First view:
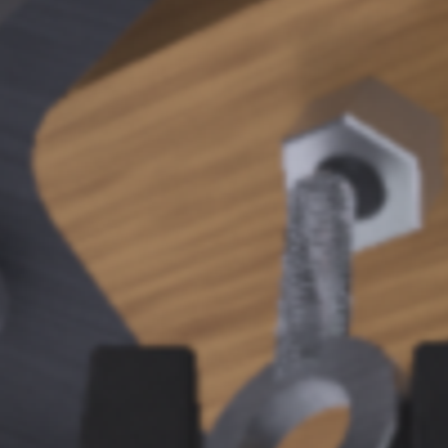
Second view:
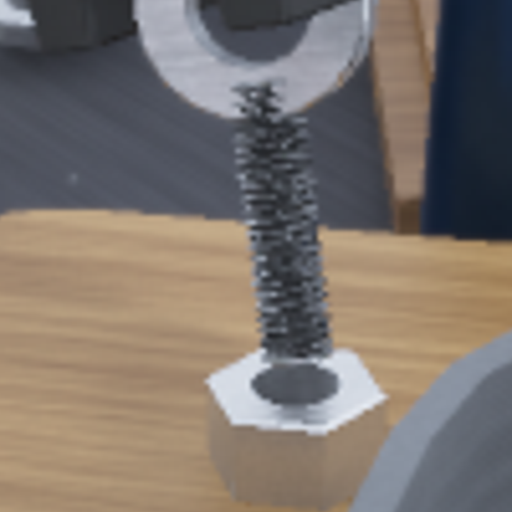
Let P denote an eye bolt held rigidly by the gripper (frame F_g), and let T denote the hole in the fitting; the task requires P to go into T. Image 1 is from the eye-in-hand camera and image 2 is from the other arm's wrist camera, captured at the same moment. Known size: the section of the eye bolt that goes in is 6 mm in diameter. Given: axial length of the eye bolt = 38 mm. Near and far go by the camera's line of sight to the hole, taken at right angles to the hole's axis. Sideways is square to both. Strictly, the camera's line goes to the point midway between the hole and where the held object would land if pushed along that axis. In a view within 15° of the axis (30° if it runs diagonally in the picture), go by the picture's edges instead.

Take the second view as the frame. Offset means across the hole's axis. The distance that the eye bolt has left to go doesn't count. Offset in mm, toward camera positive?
2 mm
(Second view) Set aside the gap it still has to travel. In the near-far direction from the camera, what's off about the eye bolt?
It's too near the camera.
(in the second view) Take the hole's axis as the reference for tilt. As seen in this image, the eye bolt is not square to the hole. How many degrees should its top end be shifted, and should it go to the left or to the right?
6 degrees, to the right
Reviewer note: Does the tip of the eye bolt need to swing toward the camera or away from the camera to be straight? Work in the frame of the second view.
The tip needs to swing 18° away from the camera.
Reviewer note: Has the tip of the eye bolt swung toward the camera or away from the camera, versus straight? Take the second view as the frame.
The tip has swung 18° toward the camera.
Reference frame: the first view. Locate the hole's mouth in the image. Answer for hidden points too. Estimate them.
[348, 187]
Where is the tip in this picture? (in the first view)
[321, 195]
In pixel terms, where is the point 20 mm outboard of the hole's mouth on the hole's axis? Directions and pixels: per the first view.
[267, 319]
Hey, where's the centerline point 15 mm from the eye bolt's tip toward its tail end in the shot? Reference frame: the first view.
[313, 319]
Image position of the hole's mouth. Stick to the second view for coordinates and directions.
[295, 384]
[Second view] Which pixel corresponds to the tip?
[298, 357]
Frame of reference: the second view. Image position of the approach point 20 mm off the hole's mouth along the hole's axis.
[291, 157]
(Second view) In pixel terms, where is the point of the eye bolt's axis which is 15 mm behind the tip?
[275, 170]
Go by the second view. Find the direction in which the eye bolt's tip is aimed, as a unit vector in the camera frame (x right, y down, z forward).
[0.14, 0.98, 0.16]
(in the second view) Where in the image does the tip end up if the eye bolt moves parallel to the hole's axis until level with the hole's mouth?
[298, 394]
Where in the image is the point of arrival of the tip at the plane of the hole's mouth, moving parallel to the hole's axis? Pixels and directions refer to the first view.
[334, 175]
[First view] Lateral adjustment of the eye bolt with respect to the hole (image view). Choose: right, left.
Right
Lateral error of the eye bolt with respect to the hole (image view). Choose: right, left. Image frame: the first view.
Left
